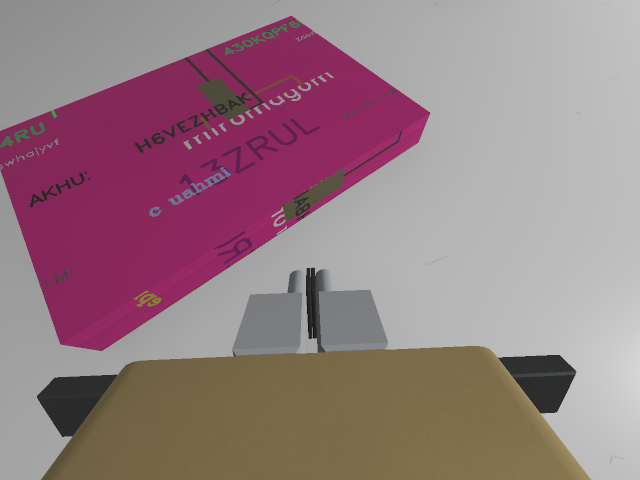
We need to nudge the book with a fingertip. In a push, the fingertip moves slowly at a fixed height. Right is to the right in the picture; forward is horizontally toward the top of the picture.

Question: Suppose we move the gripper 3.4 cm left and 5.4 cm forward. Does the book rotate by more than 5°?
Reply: No.

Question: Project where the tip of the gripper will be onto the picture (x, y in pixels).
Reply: (243, 183)

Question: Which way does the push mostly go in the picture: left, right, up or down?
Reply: up

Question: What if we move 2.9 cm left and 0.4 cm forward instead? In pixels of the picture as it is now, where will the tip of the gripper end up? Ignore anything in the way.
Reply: (239, 282)
